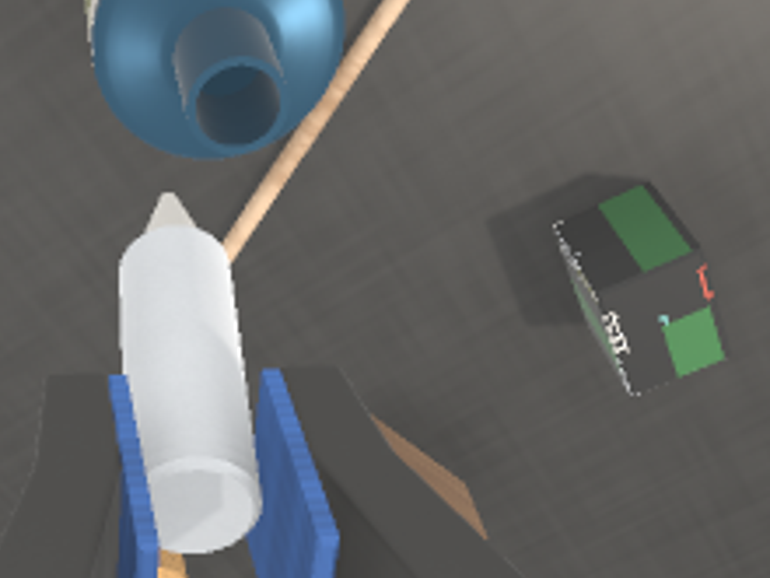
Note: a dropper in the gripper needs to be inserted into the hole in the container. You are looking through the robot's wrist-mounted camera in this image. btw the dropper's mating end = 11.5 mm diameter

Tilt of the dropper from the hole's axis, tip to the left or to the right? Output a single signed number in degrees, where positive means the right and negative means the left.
+3.4

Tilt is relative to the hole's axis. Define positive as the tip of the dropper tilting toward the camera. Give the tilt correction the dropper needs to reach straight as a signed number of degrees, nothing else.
-2.5

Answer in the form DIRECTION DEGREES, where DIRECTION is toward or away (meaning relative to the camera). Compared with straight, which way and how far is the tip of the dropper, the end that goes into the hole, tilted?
toward 2.5

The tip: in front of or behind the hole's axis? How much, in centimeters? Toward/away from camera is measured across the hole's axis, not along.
0.70 cm behind

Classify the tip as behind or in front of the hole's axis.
behind
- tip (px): (168,199)
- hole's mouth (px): (237,106)
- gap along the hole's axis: 0.81 cm
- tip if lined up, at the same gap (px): (245,131)
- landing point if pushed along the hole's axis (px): (163,173)
